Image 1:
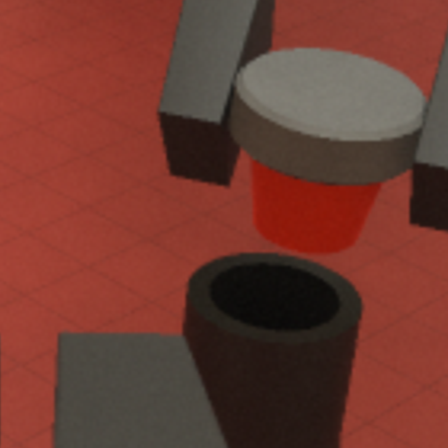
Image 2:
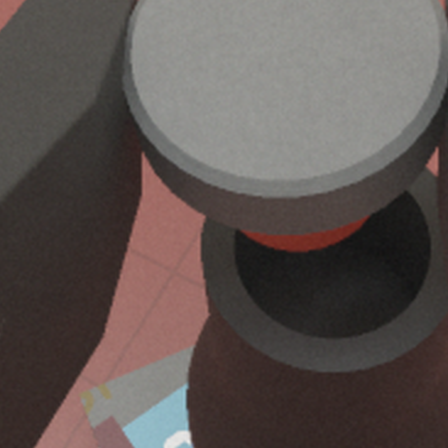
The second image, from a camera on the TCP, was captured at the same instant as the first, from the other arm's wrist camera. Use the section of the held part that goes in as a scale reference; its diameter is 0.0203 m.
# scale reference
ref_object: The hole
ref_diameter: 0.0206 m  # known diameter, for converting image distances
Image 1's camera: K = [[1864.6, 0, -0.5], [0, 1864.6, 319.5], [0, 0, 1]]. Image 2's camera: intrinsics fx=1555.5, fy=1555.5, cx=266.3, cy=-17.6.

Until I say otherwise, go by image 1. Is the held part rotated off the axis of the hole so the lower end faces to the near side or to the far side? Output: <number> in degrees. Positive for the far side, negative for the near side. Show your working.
Lower end at (305, 226)
20 mm back along its center line: (329, 109)
If it were straight, that would be at (323, 107)
The difference has a component of 1.3 px to the near side
At about 2.86 px/mm, that's 1.3 / 2.86 = 0.5 mm
Its rear end leans asin(0.5 / 20) = 1° that way, so its lower end points to the far side
Answer: 1
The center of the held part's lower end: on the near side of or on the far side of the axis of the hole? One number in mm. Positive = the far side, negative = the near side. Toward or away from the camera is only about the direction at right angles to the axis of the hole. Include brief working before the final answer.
Image 1: lower end at (305, 226), hole at (274, 296)
Image 2: lower end at (299, 174), hole at (332, 244)
Let g be the gap along the axis, d the offset away from image 1's camera, and s the offset to the right in image 1
s ≈ 3.2 mm
In image 1 it looks 11.2 mm out along the axis: 0.86 g + 0.51 d = 11.2
In image 2 it looks 6.6 mm out along the axis: 0.42 g - 0.9 d - 0.15 s = 6.6
Solving: g = 13.9 mm, d = -1.4 mm
Answer: -1.4
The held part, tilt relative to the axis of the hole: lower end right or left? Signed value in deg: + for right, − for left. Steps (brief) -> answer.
Lower end at (305, 226)
20 mm back along its center line: (329, 109)
If it were straight, that would be at (323, 107)
The difference has a component of 6.1 px right
At about 6.89 px/mm, that's 6.1 / 6.89 = 0.9 mm
Its rear end leans asin(0.9 / 20) = 3° that way, so its lower end points left
Answer: -3
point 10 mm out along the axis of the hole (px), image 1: (282, 240)
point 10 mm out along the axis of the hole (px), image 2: (333, 201)
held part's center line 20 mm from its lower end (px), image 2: (287, 65)
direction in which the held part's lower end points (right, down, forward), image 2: [0.07, 0.58, 0.81]
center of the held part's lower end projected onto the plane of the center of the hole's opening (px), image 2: (300, 235)
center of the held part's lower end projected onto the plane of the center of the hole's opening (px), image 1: (294, 303)
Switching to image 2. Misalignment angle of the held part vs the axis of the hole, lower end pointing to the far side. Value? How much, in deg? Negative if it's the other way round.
-1
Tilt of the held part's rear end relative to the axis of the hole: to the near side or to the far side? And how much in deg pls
far side, 1 degree
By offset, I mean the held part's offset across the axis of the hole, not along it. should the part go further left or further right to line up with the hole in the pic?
further right
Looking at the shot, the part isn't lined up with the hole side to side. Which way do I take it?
Right
